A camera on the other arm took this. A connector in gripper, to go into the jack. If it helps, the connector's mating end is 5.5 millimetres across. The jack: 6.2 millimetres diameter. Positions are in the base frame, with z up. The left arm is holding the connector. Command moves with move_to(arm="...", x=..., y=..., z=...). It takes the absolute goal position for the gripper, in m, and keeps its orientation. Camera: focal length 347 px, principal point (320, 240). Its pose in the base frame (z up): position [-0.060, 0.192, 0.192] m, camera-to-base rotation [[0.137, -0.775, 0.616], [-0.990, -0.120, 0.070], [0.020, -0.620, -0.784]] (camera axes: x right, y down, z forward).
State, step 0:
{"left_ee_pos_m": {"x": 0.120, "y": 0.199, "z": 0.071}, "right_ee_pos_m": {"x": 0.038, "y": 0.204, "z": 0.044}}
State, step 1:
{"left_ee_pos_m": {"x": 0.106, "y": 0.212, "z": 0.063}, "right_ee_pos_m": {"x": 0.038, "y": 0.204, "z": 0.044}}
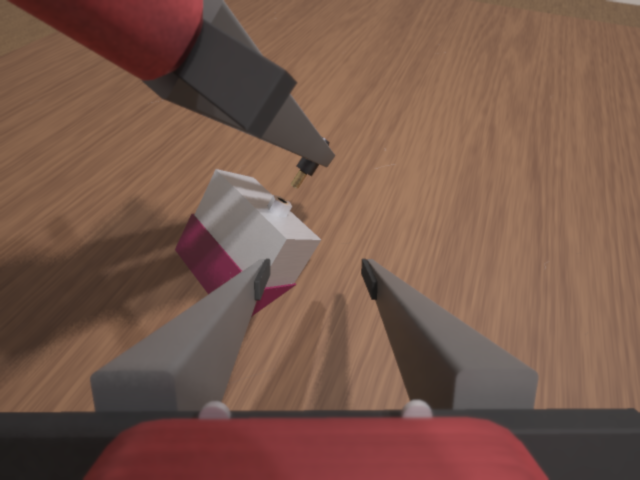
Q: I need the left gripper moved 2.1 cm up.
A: move_to(arm="left", x=0.106, y=0.212, z=0.084)
